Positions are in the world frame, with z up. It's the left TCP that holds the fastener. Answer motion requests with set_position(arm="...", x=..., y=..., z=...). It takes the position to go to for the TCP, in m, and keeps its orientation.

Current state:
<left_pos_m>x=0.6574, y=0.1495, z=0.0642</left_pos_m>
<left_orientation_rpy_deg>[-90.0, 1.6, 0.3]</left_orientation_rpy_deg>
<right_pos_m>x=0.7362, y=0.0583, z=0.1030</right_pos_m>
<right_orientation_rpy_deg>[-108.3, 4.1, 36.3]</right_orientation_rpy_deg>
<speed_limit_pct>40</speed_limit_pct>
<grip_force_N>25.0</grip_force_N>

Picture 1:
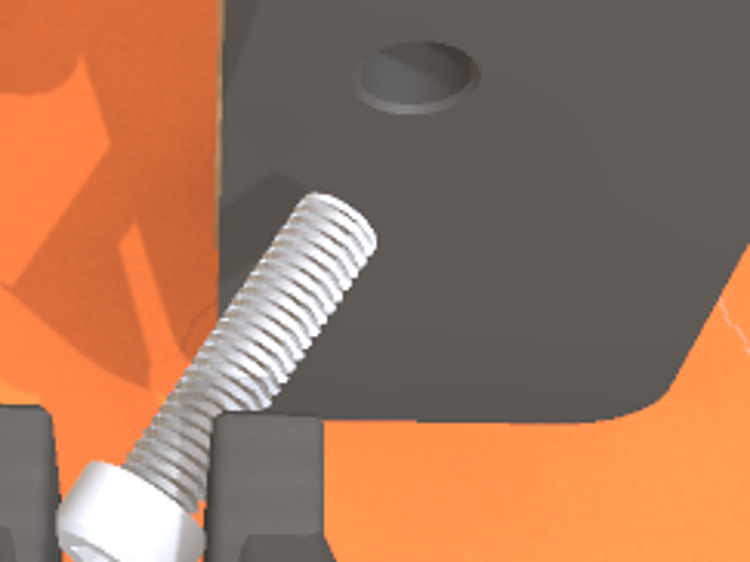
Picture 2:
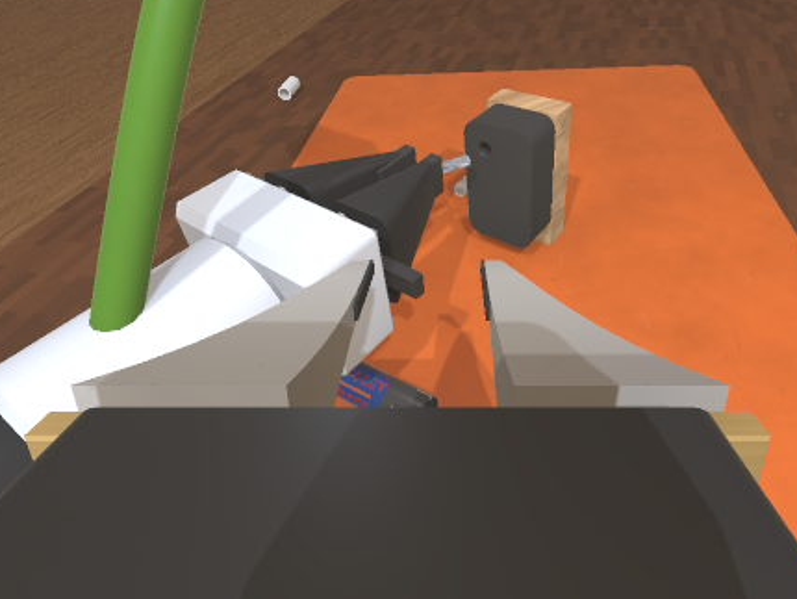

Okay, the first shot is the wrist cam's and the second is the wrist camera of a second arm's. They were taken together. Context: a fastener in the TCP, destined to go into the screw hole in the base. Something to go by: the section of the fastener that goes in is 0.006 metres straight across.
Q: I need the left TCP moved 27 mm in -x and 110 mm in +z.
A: set_position(arm="left", x=0.6304, y=0.1495, z=0.1742)
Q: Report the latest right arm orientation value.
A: [-108.3, 4.1, 36.3]
